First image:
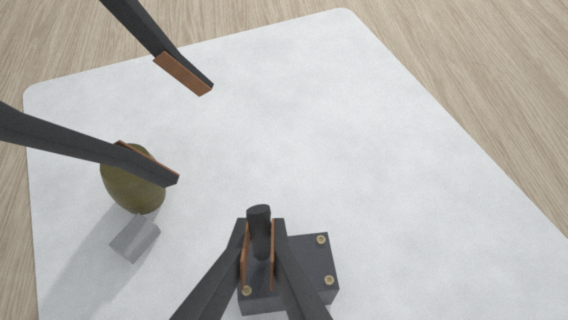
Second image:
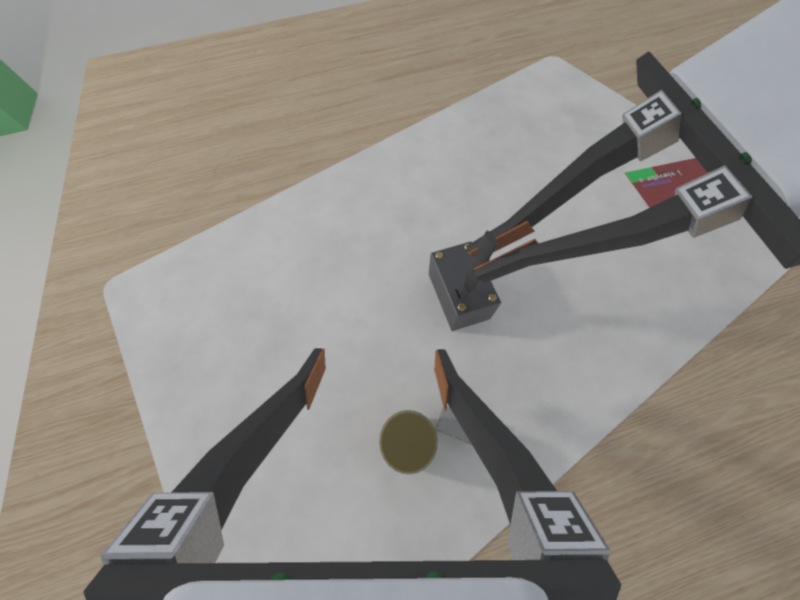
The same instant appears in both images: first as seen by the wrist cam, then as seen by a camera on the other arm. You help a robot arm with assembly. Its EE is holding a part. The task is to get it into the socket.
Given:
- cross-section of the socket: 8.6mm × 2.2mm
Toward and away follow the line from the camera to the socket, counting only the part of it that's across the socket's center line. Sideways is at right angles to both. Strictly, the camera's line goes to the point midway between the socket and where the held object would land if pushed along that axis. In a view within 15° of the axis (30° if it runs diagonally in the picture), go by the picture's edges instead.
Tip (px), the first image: [263, 259]
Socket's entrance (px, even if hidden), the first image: [262, 250]
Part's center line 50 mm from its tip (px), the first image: [259, 226]
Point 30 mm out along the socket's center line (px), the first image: [261, 230]
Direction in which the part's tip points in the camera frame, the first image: [-0.01, 0.55, 0.83]
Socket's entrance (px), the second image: [458, 293]
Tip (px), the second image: [467, 290]
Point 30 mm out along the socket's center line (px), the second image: [464, 275]
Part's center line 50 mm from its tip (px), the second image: [483, 255]
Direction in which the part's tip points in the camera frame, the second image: [0.01, 0.39, 0.92]
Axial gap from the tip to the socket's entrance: 2.4 mm
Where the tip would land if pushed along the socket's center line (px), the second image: [466, 291]
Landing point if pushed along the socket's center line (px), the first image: [263, 261]
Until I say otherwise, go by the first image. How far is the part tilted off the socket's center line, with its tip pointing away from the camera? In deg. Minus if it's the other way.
1
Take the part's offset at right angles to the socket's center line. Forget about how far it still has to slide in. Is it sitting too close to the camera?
Yes
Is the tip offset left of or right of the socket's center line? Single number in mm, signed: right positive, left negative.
0.3
